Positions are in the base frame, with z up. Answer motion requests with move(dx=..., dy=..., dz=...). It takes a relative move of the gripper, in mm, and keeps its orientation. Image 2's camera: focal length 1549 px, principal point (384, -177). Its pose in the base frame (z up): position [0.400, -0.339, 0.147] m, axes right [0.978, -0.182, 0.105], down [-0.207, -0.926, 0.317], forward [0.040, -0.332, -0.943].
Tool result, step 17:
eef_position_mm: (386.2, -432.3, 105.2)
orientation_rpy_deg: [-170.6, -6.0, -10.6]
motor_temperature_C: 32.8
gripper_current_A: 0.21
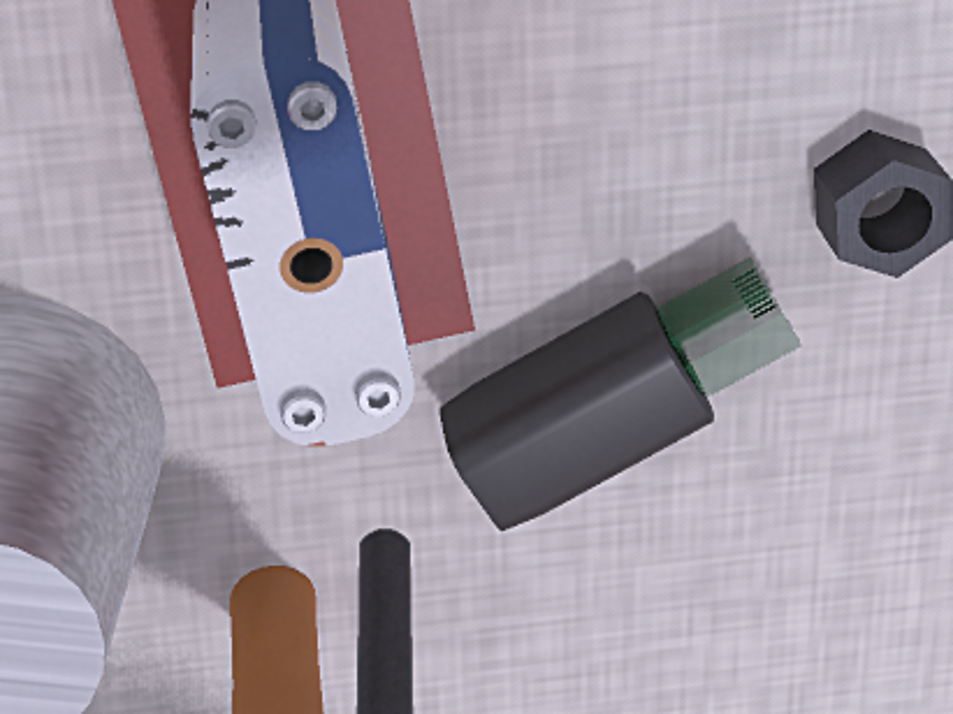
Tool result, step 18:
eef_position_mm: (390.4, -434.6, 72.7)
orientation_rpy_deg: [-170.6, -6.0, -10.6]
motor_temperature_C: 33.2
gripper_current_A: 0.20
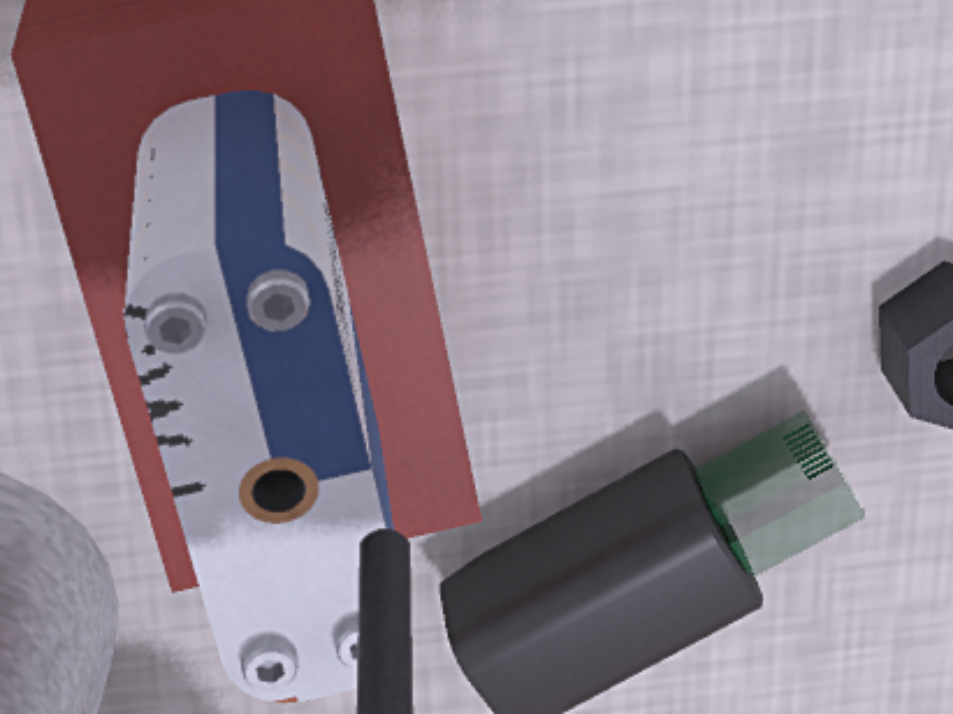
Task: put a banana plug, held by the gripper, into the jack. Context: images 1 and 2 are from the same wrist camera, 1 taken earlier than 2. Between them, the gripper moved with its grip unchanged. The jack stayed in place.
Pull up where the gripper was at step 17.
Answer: (386.2, -432.3, 105.2)
